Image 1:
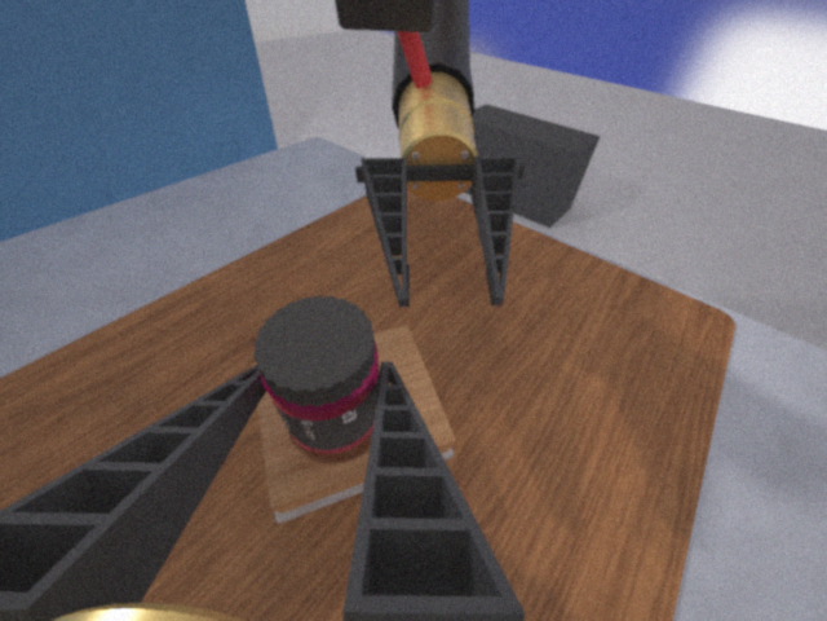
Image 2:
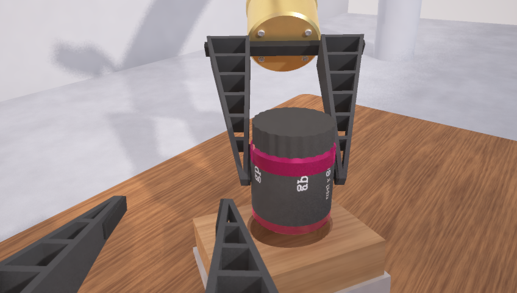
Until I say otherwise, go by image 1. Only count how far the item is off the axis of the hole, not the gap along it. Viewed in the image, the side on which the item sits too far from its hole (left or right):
Left
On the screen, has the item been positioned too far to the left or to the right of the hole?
It has been positioned too far to the left.
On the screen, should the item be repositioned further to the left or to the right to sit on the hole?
It should be repositioned further to the right.
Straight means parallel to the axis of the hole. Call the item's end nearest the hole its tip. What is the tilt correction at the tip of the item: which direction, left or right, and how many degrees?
Left, 1.8°
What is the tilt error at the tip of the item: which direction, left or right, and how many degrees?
Right, 1.8°
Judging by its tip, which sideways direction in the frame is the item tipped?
Right
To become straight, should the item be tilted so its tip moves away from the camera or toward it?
It should be tilted so its tip moves away from the camera.
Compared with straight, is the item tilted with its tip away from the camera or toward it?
It's tilted with its tip toward the camera.
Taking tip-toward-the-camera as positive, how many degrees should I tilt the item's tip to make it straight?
-6.7 degrees
